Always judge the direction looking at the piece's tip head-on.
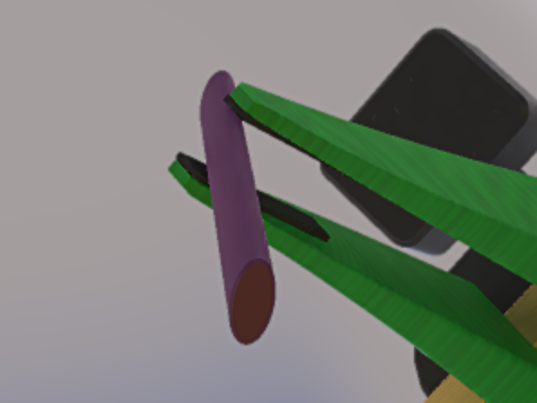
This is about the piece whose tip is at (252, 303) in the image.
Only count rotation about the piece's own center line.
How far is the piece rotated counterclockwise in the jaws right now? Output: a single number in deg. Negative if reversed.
+31
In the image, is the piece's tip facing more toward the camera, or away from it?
toward
